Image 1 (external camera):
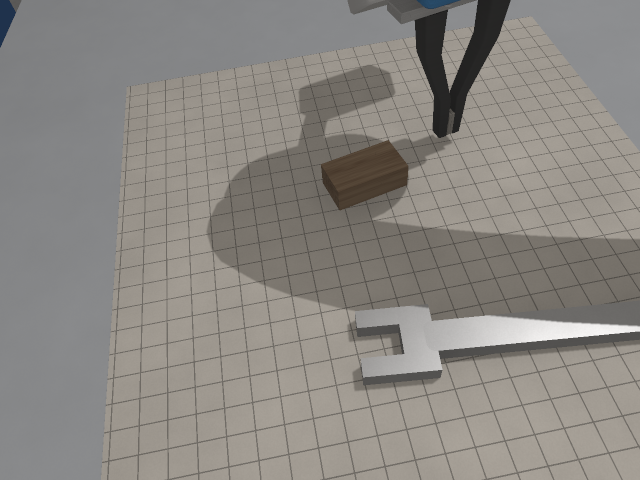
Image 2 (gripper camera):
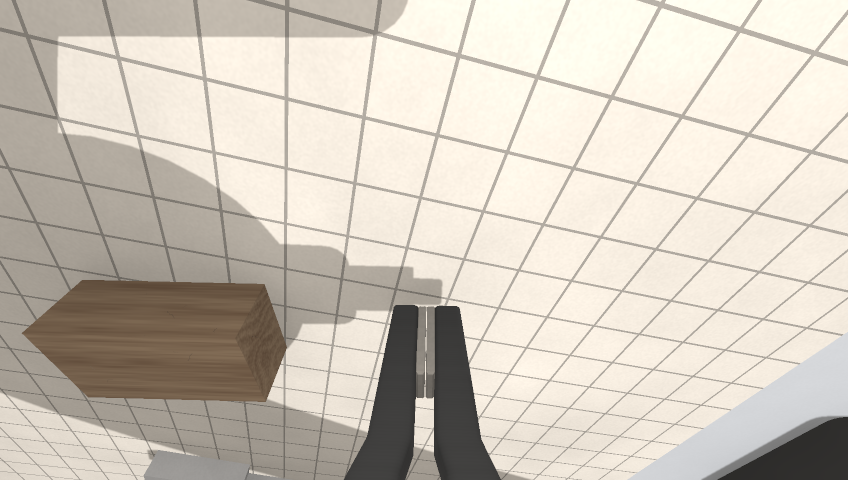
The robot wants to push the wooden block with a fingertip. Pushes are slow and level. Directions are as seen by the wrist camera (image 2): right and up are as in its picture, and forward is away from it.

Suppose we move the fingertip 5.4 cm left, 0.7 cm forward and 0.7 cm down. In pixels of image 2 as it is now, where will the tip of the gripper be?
(219, 341)

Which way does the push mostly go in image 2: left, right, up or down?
left

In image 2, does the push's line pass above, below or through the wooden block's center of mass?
Through it

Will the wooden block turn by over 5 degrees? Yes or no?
No

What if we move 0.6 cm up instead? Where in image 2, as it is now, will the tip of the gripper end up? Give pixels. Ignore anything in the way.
(426, 294)
